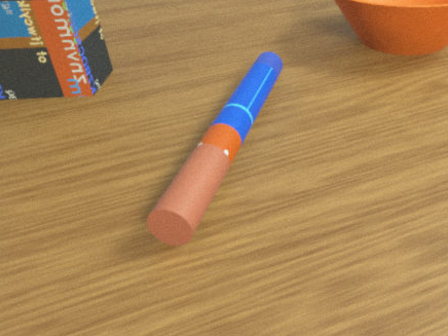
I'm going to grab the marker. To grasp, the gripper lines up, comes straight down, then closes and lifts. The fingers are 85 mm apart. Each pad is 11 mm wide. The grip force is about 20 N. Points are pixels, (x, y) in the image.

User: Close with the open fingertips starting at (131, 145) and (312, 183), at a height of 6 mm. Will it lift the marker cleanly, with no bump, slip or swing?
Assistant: Yes
